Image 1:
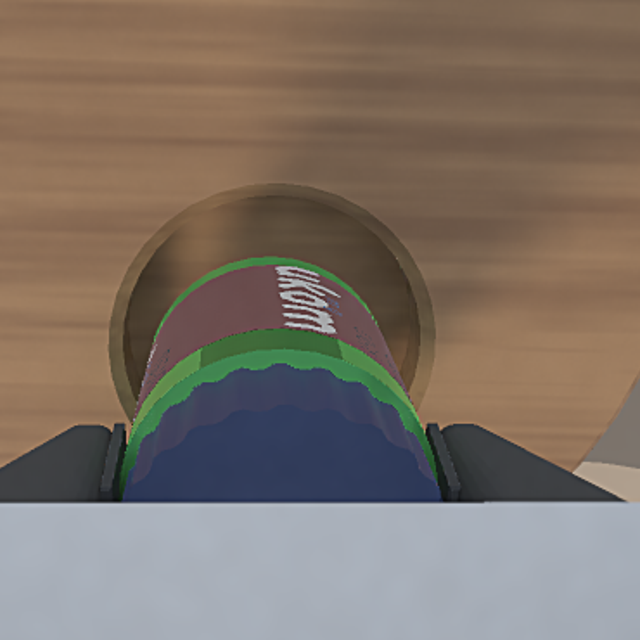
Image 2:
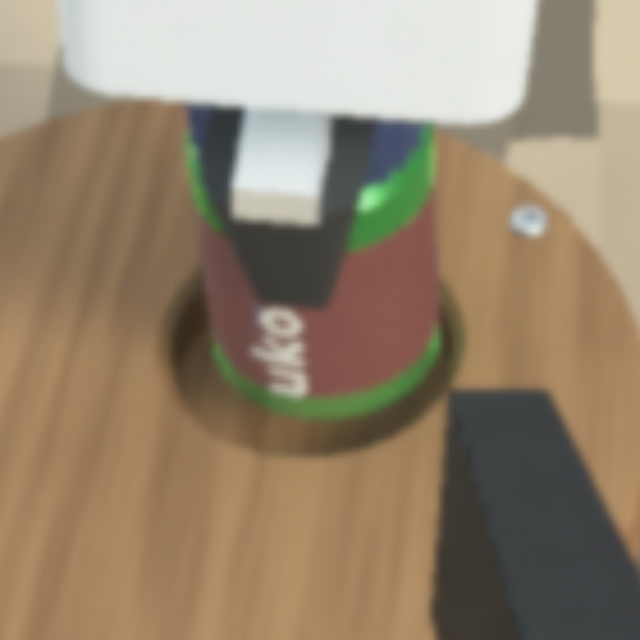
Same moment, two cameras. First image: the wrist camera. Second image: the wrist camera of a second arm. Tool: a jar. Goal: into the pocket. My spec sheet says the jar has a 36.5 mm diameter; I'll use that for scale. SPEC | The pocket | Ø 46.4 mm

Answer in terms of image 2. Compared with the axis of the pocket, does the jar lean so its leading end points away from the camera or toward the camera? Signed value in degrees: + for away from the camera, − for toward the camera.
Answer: 0

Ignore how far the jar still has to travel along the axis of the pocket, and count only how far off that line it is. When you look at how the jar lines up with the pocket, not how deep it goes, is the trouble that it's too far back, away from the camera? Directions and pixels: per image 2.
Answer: No

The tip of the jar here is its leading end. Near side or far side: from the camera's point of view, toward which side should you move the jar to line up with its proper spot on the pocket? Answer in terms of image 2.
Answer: Far side

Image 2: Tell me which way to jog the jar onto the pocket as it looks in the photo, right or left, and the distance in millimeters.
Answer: Left, 3 millimeters

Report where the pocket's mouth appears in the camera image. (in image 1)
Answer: (271, 353)

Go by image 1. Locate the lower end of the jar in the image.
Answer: (267, 372)

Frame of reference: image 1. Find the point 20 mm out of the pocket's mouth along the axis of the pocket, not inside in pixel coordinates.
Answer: (276, 400)

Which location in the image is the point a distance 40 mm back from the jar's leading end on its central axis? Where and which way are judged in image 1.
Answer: (276, 482)

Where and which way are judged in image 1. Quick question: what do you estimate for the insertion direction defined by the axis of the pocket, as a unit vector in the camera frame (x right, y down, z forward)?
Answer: [0.01, -0.47, 0.88]

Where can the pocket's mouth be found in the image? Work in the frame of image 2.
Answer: (309, 337)

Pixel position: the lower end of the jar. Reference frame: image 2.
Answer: (327, 340)

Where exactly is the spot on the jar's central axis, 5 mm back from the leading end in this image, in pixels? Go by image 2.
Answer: (325, 319)

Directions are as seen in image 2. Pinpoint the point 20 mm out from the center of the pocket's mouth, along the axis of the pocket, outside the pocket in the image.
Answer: (301, 252)

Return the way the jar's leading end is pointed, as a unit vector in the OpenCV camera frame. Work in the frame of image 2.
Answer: [0.12, 0.69, 0.71]

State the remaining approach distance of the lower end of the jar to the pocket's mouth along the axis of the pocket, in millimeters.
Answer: 0 mm

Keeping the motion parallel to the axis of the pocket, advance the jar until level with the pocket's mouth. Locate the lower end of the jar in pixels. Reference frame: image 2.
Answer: (327, 341)

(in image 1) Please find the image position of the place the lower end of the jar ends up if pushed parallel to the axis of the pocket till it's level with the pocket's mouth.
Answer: (267, 371)

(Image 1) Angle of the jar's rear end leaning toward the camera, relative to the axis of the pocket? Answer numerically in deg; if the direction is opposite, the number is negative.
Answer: 0
